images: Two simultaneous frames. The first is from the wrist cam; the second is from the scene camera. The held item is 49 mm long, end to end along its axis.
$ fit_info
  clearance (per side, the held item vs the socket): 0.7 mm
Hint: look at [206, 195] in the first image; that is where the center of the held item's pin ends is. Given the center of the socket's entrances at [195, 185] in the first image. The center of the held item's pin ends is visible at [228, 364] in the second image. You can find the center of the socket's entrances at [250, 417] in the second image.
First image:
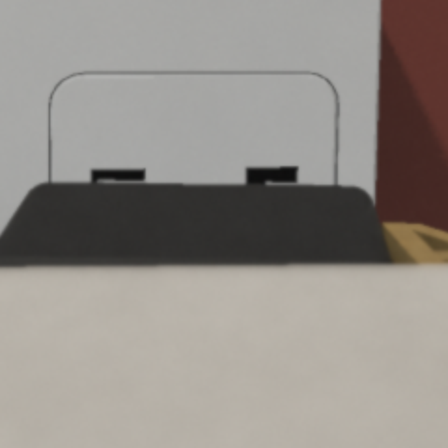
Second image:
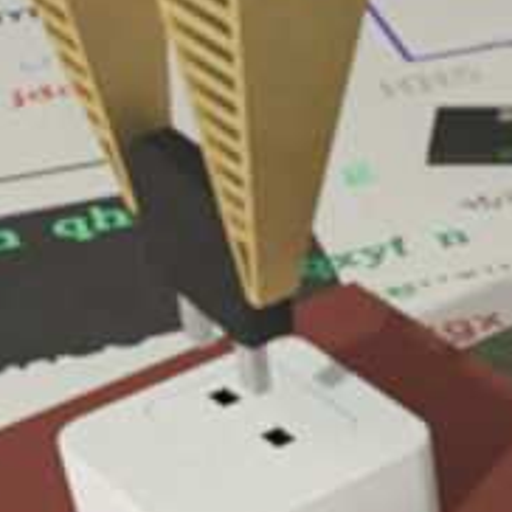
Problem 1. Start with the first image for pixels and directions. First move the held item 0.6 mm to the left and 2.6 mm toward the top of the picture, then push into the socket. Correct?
No. That move goes the wrong way. Tilt the held item's back end 6° to the right, pivoting on its tip. Shift the held item 0.6 mm to the left and 2.6 mm toward the bottom of the picture. Then push it straight in.
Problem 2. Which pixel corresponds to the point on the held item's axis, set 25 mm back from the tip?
[197, 255]
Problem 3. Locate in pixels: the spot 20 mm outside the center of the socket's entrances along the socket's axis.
[204, 226]
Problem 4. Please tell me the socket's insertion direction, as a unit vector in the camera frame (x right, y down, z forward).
[-0.15, -0.15, 0.98]
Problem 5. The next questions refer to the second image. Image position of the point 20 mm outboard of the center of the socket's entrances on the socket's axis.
[235, 340]
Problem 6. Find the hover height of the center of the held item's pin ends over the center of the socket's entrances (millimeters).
14.8 mm
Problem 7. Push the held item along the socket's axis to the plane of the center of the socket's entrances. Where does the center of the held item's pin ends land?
[239, 420]
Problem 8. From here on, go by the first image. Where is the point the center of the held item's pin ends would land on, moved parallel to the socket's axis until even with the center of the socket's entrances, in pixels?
[199, 168]
